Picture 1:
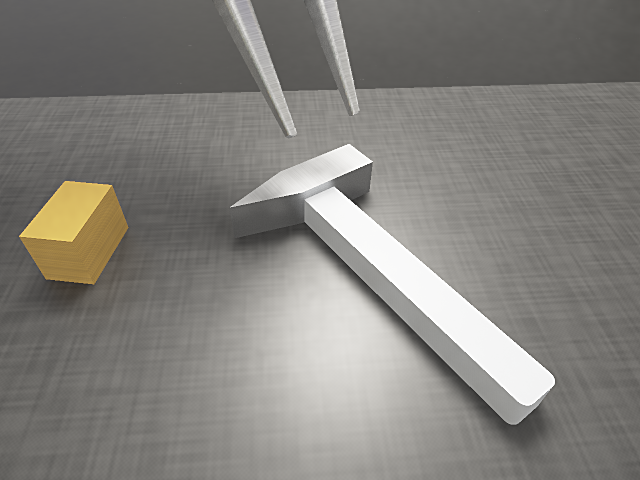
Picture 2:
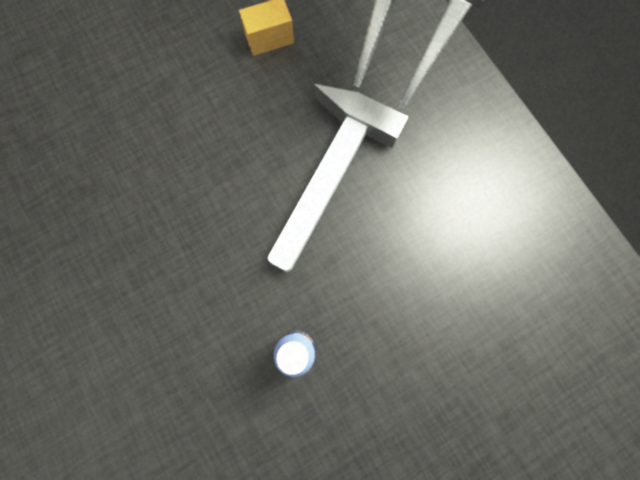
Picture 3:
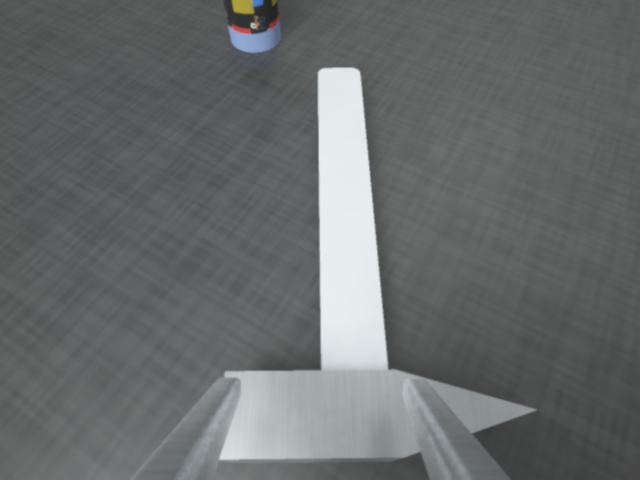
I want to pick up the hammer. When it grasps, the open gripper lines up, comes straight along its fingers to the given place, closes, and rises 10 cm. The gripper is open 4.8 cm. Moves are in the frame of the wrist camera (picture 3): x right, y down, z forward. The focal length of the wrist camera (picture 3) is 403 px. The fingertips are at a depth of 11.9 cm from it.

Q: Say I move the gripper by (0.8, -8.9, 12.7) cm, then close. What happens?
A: It swings in the fingers, since they grip too far from its center of mass.

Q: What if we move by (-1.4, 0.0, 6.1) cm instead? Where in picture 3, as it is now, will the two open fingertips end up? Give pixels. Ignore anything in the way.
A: (237, 337) and (344, 338)

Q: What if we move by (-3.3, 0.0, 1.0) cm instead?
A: (146, 376) and (295, 377)
